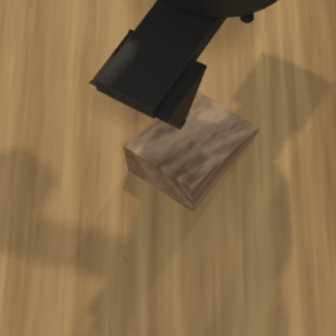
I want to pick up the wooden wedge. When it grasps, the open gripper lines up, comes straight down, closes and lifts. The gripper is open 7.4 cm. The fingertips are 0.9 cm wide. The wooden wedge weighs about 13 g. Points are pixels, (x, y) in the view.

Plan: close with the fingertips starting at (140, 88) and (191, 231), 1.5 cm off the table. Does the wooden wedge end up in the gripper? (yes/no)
no
